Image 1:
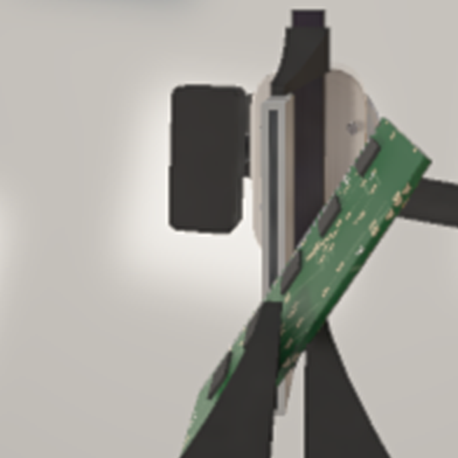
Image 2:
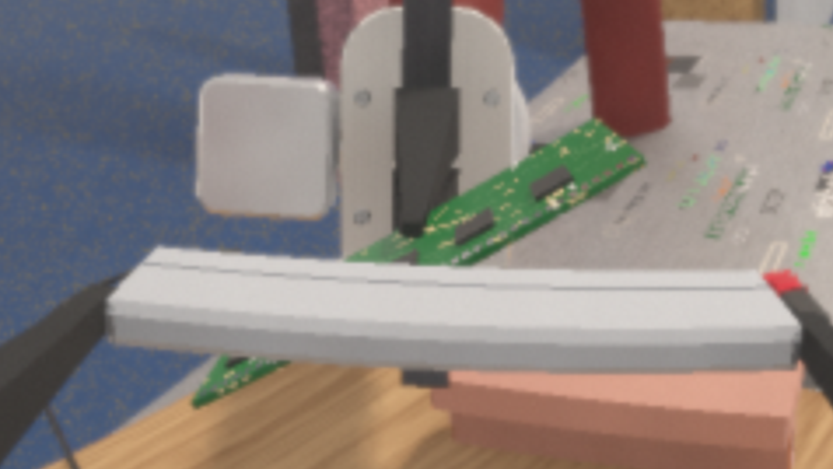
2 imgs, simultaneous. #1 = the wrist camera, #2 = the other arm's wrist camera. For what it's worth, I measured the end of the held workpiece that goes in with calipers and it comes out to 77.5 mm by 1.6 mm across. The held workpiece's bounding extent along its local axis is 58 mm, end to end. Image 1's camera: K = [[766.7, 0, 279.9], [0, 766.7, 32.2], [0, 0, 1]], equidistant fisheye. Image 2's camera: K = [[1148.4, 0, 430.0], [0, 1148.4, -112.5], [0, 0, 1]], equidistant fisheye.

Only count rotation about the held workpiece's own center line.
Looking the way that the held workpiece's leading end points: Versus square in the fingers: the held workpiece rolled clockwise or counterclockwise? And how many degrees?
30° clockwise

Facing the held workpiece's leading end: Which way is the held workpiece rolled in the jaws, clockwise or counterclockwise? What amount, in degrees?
30° counterclockwise
